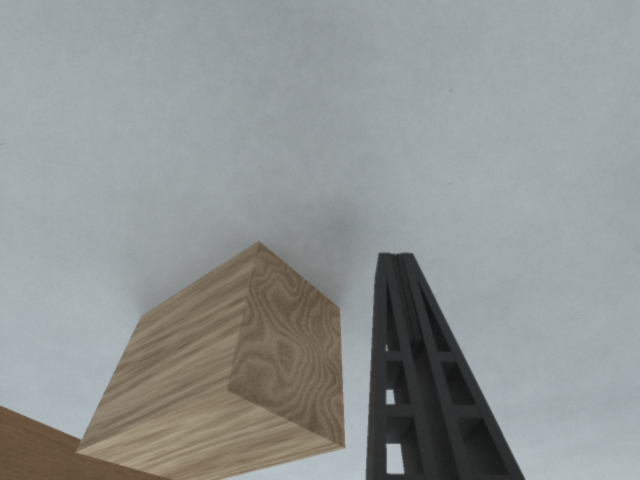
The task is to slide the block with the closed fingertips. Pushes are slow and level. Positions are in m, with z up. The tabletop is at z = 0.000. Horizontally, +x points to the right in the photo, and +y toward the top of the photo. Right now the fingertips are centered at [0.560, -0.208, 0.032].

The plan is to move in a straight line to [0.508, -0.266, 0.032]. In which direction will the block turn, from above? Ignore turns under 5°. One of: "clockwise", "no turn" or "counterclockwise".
no turn

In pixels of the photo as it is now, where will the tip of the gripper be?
[233, 372]

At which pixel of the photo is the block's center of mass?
[225, 370]

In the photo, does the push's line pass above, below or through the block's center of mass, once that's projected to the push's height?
Through it
